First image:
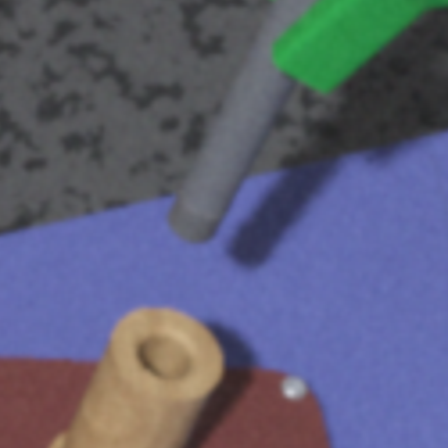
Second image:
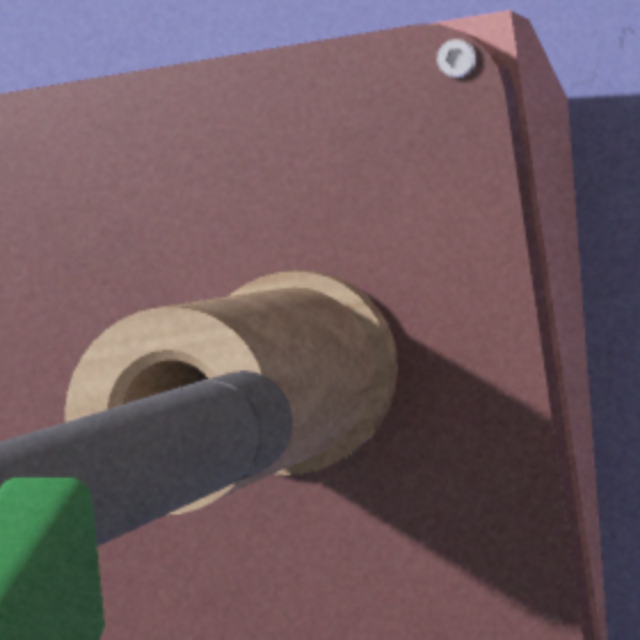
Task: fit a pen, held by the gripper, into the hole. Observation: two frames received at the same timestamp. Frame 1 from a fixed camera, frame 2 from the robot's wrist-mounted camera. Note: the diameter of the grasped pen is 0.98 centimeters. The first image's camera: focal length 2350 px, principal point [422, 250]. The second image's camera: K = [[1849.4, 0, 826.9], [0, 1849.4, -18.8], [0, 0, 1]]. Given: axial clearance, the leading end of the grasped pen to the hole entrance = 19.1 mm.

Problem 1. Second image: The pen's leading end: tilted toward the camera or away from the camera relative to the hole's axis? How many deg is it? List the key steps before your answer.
Leading end at [246, 421]
30 mm back along its center line: [103, 475]
If it were straight, that would be at [115, 468]
The difference has a component of 13.6 px away from the camera
At about 12.7 px/mm, that's 13.6 / 12.7 = 1.1 mm
Its back end leans asin(1.1 / 30) = 2° that way, so its leading end points toward the camera
So: Toward, 2°
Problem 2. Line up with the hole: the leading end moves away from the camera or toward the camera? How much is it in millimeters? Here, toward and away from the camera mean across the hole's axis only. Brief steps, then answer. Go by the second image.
The second image: leading end at [246, 421], hole at [166, 410]
The first image: leading end at [190, 226], hole at [167, 353]
Let g be the gap along the axis, d the offset away from the second image's camera, and s the offset downward in the second image
s ≈ 3.5 mm
In the second image it looks -6.6 mm out along the axis: 0.37 g + 0.93 d - 0.02 s = -6.6
In the first image it looks 23.0 mm out along the axis: 0.66 g - 0.6 d + 0.46 s = 23.0
Solving: g = 19.1 mm, d = -14.6 mm
So: Away, 14.6 mm
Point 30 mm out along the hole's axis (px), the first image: [215, 252]
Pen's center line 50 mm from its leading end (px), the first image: [282, 47]
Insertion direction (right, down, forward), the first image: [-0.36, 0.63, 0.69]
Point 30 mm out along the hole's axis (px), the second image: [36, 450]
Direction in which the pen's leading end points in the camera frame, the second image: [0.06, 0.09, 0.99]
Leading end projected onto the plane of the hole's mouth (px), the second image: [308, 399]
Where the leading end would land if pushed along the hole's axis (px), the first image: [161, 289]
